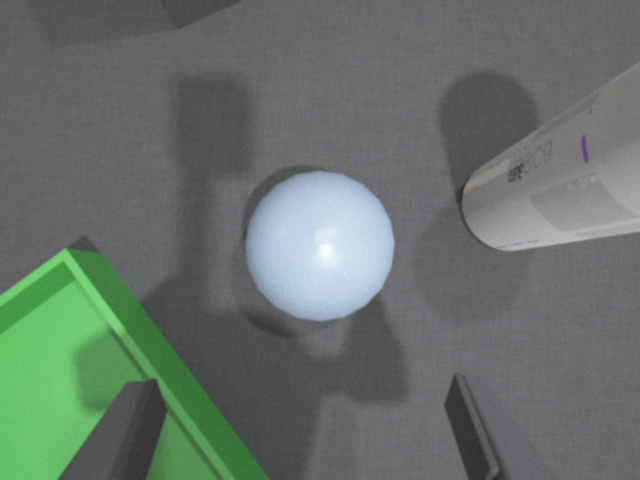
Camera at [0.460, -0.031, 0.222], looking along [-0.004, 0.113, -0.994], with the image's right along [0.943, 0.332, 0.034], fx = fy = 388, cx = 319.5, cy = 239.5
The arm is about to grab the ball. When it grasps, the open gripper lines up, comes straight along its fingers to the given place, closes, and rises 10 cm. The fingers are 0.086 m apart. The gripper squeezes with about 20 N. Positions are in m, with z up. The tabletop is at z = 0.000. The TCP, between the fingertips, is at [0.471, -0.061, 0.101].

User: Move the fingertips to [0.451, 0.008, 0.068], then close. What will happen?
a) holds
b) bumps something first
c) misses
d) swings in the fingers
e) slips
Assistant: e

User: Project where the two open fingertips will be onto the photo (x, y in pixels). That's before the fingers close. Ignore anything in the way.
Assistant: [211, 184] and [423, 184]

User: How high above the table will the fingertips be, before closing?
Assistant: 0.068 m

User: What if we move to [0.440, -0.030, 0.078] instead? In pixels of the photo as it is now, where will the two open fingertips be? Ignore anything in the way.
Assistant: [138, 263] and [372, 261]

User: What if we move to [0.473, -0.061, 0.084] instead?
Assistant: [187, 382] and [436, 377]

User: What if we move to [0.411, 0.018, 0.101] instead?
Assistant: [82, 89] and [348, 91]

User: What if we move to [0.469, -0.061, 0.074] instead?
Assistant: [184, 371] and [416, 366]

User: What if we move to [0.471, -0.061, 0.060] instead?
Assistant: [200, 365] and [412, 361]

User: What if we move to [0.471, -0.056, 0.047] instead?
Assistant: [212, 348] and [407, 345]

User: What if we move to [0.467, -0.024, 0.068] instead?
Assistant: [220, 274] and [437, 272]

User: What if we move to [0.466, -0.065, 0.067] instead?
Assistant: [180, 376] and [403, 372]
